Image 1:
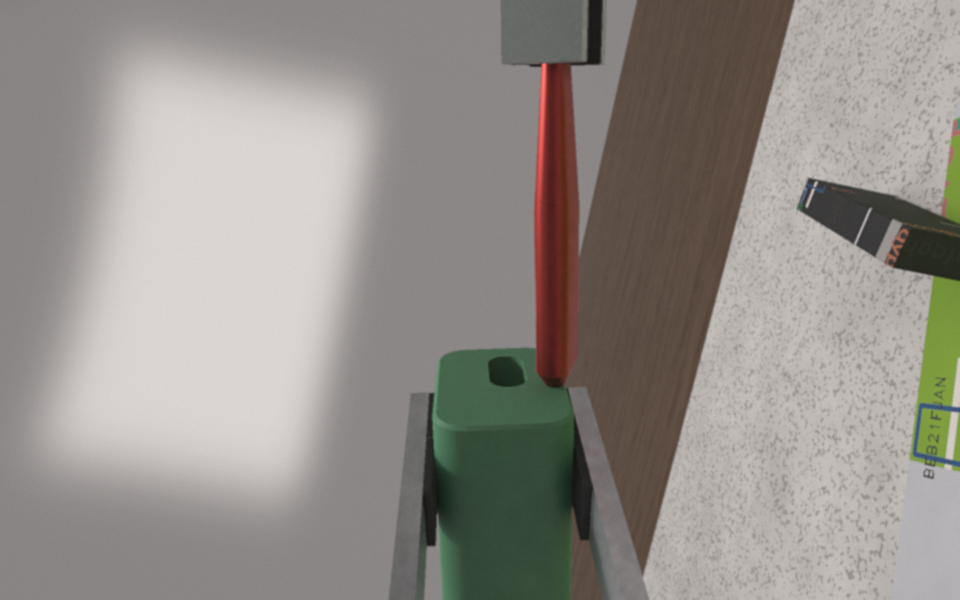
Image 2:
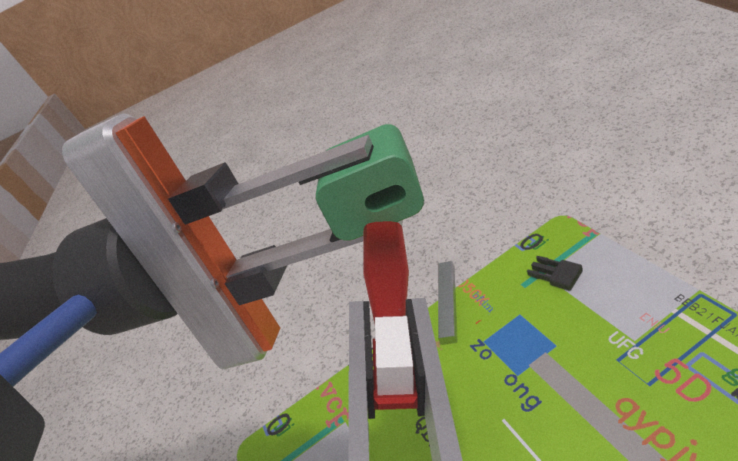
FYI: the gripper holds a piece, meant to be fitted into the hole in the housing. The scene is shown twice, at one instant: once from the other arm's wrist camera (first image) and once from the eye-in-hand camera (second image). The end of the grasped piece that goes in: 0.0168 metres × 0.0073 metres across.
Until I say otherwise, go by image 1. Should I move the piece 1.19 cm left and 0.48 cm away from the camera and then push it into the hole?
Not yet. Roll the piece 21.4° counterclockwise, as seen from its rear end. Then make that move, and slide it straight in.
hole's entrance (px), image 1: [506, 370]
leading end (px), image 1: [558, 378]
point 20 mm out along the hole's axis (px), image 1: [505, 289]
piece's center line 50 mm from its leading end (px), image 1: [556, 155]
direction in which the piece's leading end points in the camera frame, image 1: [0.04, 0.95, 0.31]
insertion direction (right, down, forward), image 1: [0.03, 0.95, 0.30]
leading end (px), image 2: [382, 225]
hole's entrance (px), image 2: [385, 198]
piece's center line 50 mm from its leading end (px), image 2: [387, 288]
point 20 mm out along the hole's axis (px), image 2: [388, 218]
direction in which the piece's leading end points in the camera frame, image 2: [-0.01, -0.44, 0.90]
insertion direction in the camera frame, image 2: [-0.03, -0.45, 0.89]
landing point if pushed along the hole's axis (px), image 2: [382, 225]
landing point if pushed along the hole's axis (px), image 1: [557, 379]
